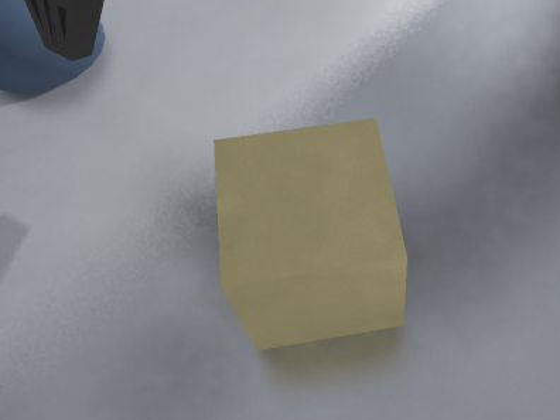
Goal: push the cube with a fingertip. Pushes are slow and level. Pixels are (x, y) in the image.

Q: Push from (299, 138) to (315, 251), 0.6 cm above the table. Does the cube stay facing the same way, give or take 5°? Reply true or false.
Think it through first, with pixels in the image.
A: In the image, it goes mostly down.
The center of mass is at (314, 238). Projected to the push's height, it's at (320, 264).
The push's line passes through the center of mass.
Pushing down, through the center of mass, slides it with almost no turn.
Answer: true
